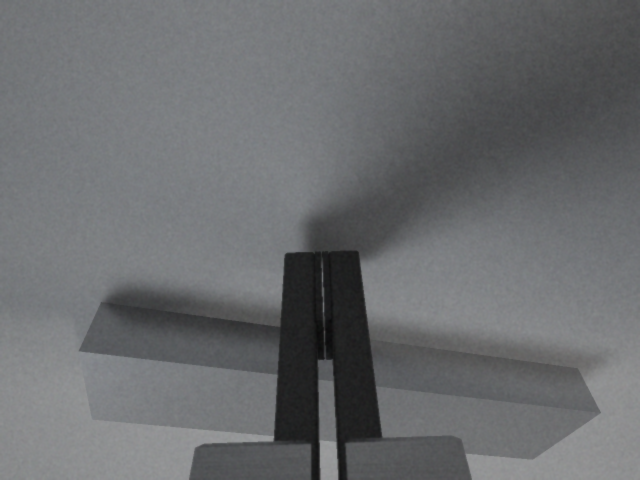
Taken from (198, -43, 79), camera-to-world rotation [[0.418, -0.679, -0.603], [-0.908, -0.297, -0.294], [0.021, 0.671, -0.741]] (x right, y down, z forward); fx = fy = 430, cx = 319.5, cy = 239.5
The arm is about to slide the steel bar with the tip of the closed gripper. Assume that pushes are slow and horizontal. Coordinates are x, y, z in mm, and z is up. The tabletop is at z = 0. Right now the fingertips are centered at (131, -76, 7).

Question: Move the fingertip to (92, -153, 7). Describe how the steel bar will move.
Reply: It slides, and turns clockwise by about 15° (seen from above).
